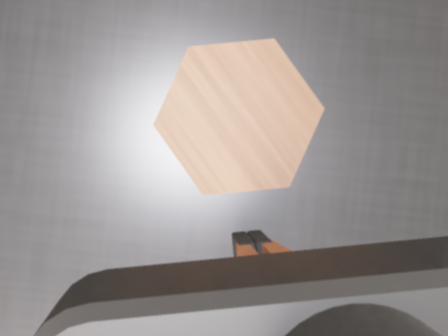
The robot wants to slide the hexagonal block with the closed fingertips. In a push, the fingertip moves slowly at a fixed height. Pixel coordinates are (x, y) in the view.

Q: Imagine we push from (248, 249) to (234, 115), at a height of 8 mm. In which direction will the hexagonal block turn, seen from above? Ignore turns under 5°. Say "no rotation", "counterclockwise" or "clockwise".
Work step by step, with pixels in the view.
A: In the view, it goes mostly up.
The center of mass is at (236, 117).
The push's line passes through the center of mass.
Pushing up, through the center of mass, slides it with almost no turn.
Answer: no rotation
